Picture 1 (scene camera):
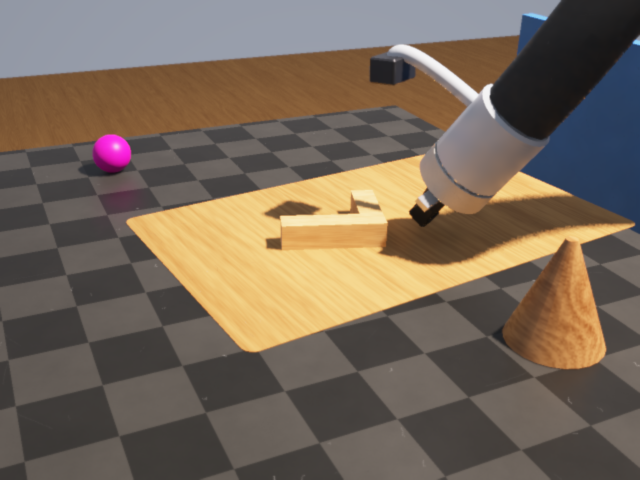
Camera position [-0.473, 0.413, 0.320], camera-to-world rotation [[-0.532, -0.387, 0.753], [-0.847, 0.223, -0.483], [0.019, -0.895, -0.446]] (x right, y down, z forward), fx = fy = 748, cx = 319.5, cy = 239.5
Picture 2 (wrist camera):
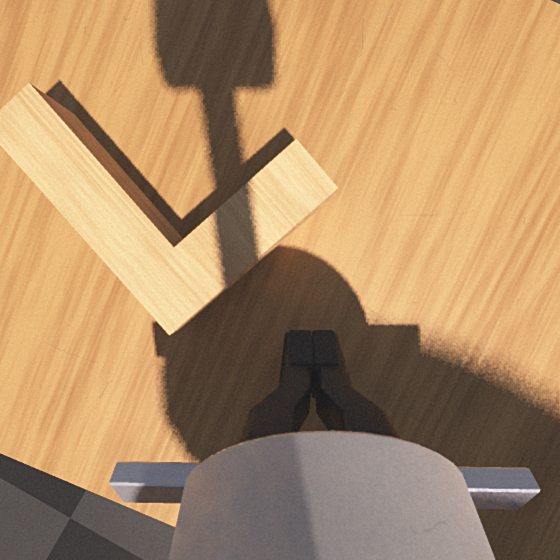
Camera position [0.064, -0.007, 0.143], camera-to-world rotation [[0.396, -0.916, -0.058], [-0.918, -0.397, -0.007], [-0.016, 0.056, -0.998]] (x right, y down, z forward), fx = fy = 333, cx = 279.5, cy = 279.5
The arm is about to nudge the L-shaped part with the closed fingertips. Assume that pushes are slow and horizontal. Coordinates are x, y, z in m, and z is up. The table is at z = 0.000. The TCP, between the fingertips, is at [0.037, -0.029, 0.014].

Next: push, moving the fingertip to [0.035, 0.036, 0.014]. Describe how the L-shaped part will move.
It slides, and turns clockwise by about 25° (seen from above).

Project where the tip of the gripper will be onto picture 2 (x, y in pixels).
[153, 286]

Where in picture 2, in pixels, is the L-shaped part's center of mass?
[169, 218]
